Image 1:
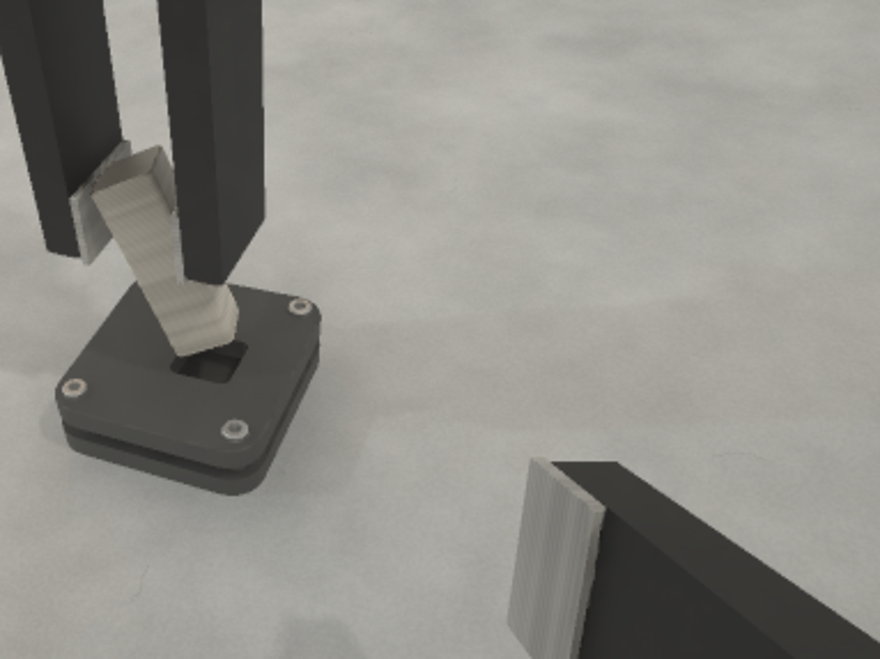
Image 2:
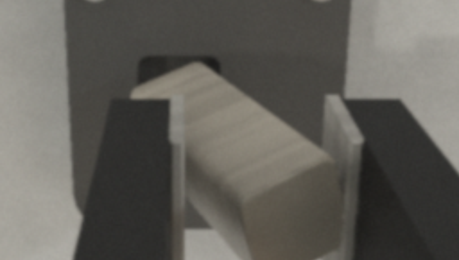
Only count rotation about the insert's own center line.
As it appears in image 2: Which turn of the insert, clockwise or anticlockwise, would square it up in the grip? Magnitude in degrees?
Clockwise, 17 degrees
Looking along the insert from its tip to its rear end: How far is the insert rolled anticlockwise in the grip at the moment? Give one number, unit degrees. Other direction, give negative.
-17
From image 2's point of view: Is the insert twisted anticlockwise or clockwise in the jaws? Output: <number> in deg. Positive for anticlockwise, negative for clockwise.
17
